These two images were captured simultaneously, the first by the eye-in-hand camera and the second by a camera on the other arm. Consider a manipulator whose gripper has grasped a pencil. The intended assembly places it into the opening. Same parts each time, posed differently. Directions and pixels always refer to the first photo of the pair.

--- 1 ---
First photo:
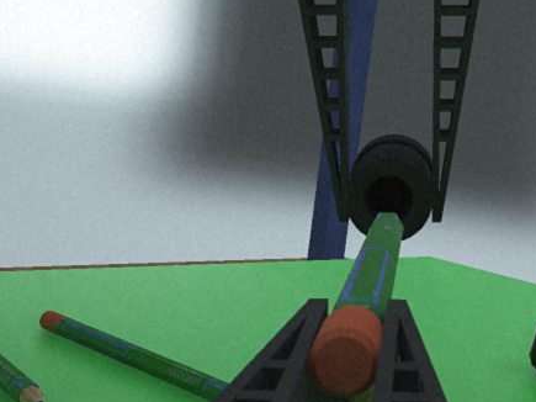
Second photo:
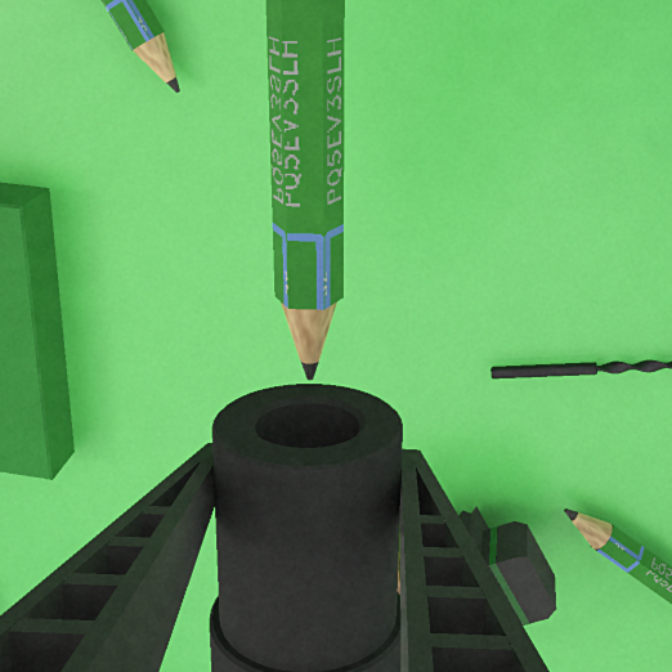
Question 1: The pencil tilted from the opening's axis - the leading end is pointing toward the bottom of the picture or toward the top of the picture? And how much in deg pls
5.7° down
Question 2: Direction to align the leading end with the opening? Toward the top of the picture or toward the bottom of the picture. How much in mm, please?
5.4 mm up
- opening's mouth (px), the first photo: (388, 200)
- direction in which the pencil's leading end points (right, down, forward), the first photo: [0.02, -0.06, 1.00]

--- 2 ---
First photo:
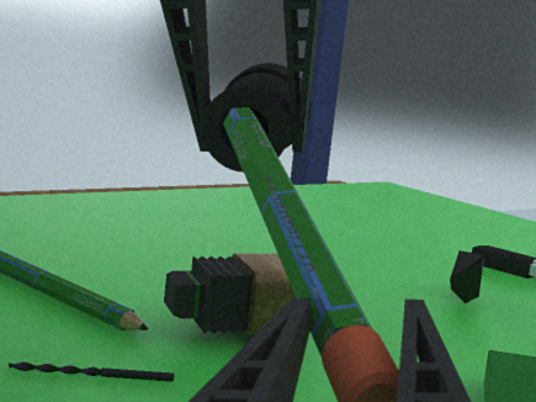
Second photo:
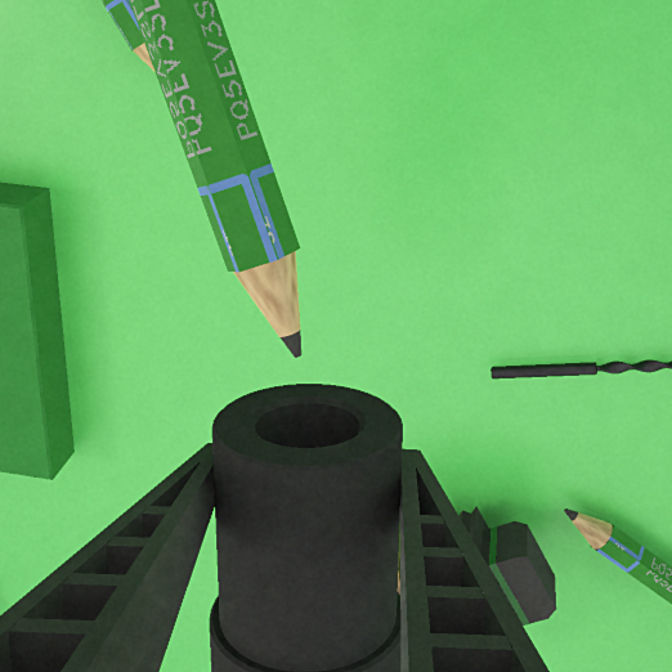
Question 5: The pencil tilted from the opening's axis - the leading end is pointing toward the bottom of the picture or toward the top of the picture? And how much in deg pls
5.6° up
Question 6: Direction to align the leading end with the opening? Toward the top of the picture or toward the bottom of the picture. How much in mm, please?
8.9 mm down
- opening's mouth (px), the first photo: (244, 130)
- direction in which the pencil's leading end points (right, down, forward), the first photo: [-0.31, -0.32, 0.90]

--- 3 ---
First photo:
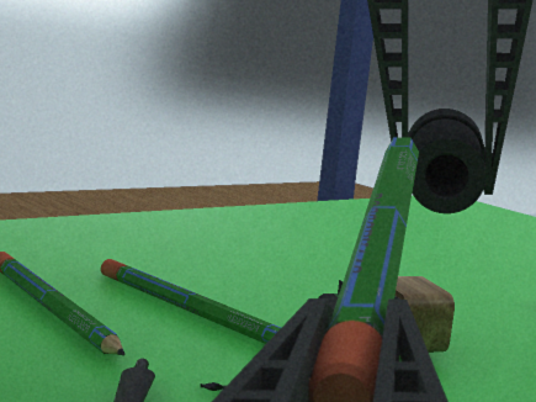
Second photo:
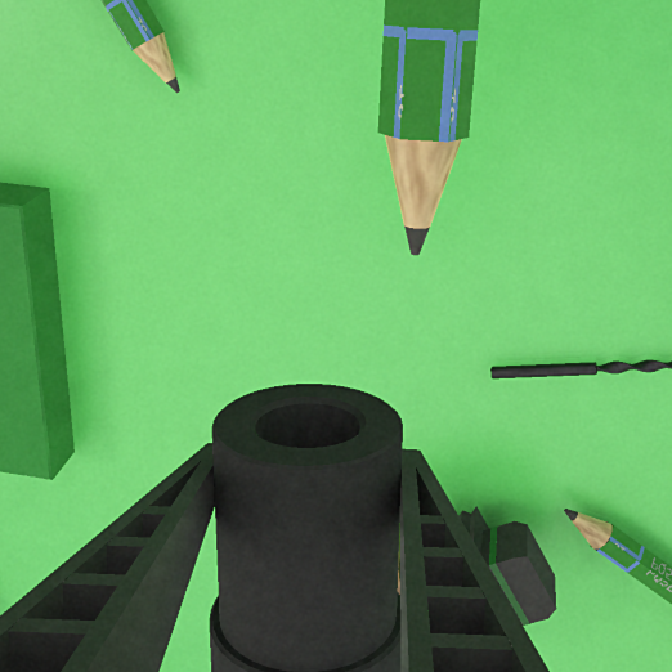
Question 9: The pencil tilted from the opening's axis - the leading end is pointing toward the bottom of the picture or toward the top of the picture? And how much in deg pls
0.5° up
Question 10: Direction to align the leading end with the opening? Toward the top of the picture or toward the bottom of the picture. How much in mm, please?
18.4 mm down
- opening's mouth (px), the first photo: (447, 176)
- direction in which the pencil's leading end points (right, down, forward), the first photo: [0.06, -0.25, 0.97]
